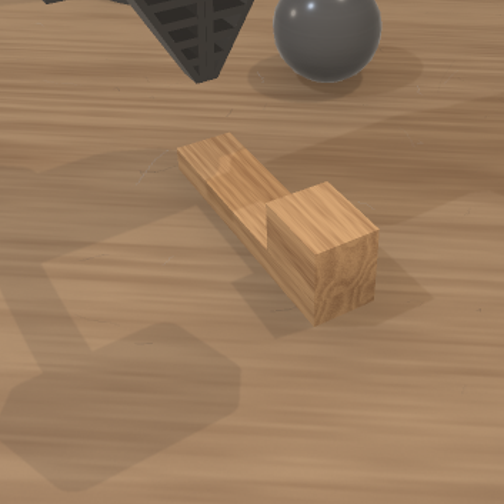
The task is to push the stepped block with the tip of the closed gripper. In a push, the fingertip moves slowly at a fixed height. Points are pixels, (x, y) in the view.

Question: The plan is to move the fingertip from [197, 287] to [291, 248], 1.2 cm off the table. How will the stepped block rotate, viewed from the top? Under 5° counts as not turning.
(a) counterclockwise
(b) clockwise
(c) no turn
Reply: a
